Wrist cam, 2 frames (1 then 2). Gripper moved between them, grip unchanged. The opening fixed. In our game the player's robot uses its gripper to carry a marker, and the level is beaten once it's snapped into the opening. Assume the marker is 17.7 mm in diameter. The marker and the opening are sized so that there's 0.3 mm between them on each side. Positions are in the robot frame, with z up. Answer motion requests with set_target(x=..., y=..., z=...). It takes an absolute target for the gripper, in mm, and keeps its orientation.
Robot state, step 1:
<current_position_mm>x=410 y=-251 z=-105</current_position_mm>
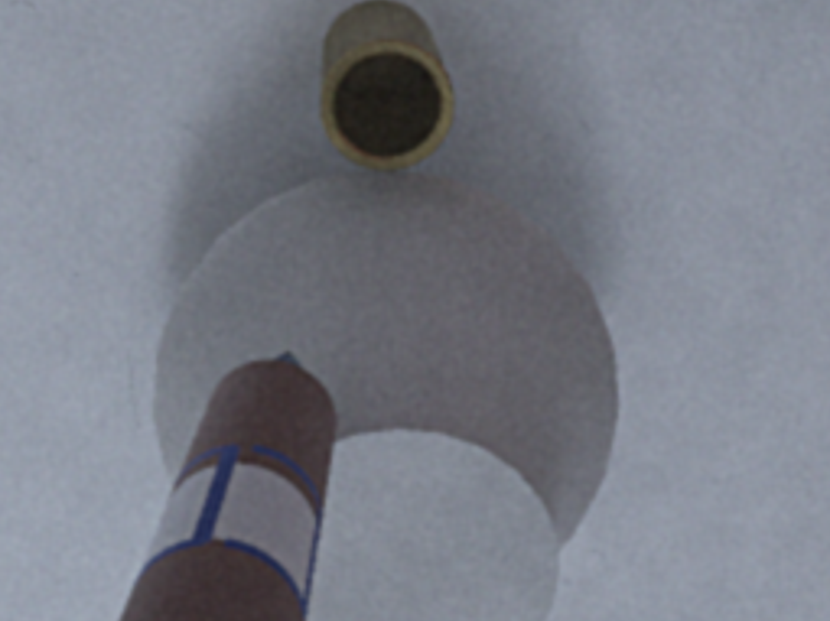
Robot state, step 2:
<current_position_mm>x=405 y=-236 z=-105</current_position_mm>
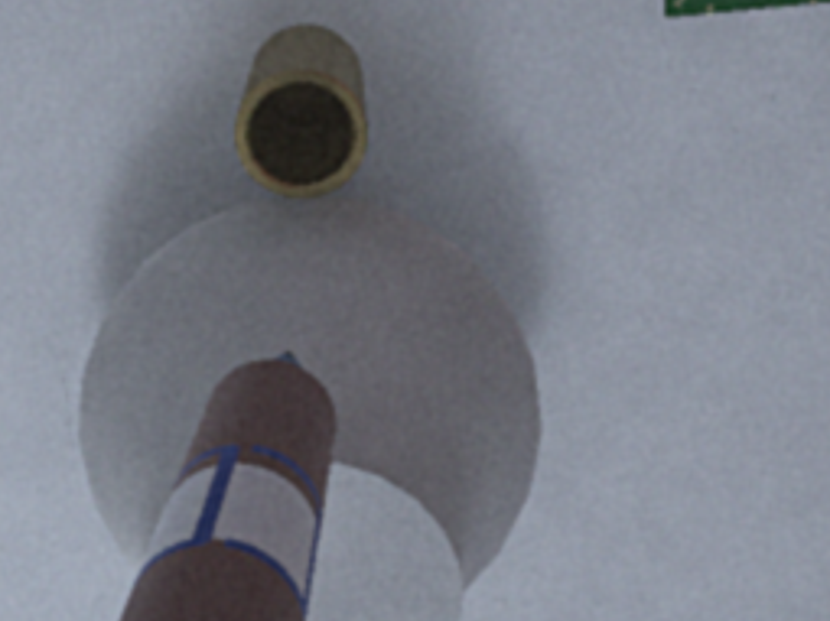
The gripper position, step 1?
x=410 y=-251 z=-105
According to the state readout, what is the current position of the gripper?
x=405 y=-236 z=-105
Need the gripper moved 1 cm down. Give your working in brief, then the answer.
Now at x=405 y=-236 z=-105
Move by x=0 y=0 z=-10
x: 405 + 0 = 405
y: -236 + 0 = -236
z: -105 - 10 = -115
So: set_target(x=405, y=-236, z=-115)
